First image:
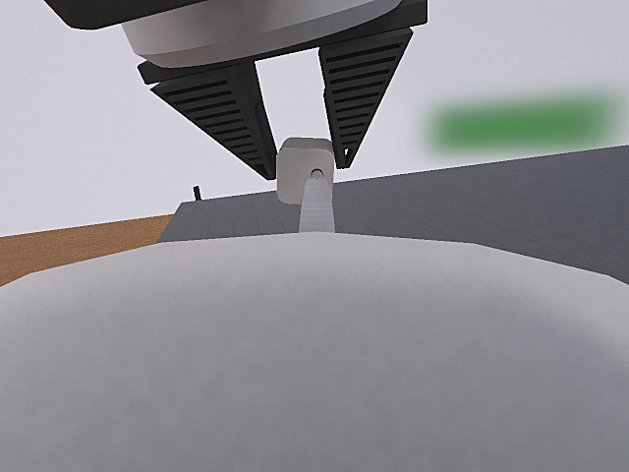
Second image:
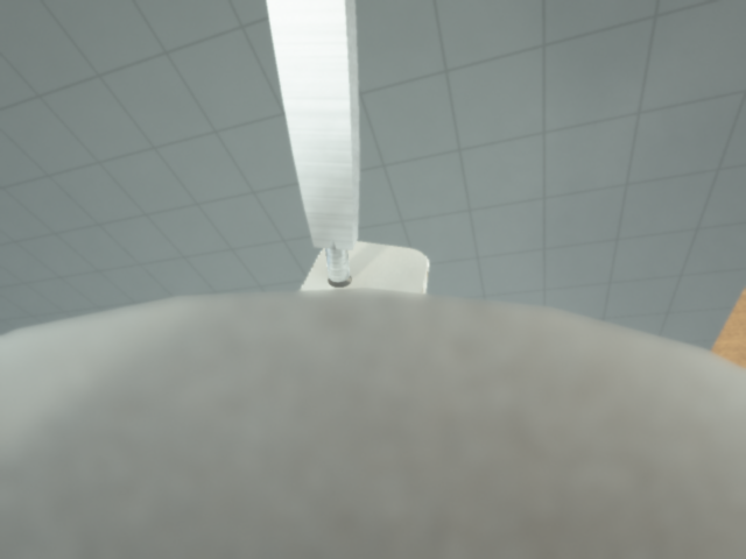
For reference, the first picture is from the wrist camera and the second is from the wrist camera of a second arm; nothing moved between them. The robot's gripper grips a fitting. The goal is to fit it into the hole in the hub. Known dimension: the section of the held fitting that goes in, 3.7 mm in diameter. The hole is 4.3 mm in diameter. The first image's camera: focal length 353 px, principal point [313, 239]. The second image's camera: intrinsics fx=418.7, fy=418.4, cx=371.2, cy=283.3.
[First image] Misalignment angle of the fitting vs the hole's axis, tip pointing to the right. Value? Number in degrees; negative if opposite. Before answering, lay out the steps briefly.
Tip at [317, 175]
30 mm back along its center line: [316, 218]
If it were straight, that would be at [311, 210]
The difference has a component of 6.2 px to the right
At about 3.55 px/mm, that's 6.2 / 3.55 = 1.7 mm
Its tail end leans asin(1.7 / 30) = 3° that way, so its tip points to the left
Answer: -3
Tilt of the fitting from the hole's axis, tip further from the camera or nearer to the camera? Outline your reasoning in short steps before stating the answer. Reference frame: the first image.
If it were straight, the fitting would be seen about 19° from end-on
It's seen about 24° from end-on
Its tail end leans 24 - 19 = 5° further from the camera, so its tip points nearer to the camera
Answer: Nearer
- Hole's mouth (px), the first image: [316, 174]
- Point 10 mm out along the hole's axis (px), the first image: [315, 184]
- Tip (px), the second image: [339, 276]
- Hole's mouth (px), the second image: [339, 279]
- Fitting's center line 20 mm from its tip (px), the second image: [328, 163]
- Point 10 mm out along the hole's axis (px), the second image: [336, 232]
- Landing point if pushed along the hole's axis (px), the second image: [339, 279]
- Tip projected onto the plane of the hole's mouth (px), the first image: [317, 174]
